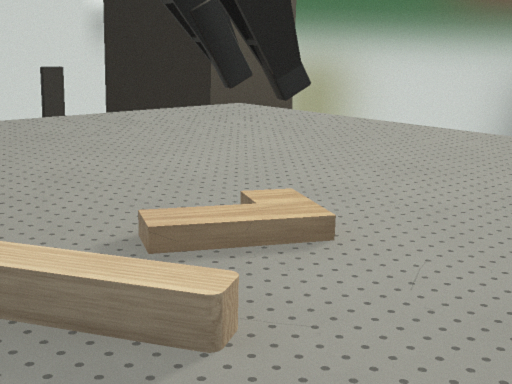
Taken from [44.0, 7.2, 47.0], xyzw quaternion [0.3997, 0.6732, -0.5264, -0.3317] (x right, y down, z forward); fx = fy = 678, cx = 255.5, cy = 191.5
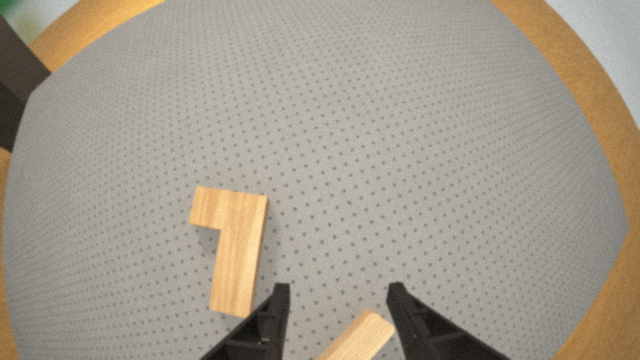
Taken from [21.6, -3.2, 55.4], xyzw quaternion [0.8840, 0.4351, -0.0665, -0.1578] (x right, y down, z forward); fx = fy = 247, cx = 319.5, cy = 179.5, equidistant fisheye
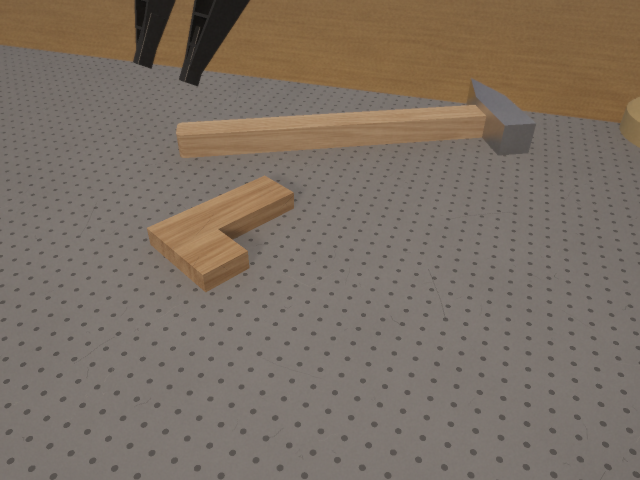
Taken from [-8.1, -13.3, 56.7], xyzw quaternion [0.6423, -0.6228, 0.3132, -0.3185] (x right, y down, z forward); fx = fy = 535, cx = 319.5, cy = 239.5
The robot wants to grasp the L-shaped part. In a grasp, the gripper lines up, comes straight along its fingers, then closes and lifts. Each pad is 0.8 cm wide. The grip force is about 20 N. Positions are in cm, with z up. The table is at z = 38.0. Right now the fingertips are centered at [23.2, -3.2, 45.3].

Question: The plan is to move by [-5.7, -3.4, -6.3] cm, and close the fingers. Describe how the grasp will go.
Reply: It's held firmly, and lifts cleanly.

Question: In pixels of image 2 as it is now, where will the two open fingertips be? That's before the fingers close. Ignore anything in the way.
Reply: [212, 241] and [265, 245]

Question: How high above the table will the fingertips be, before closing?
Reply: 1.0 cm
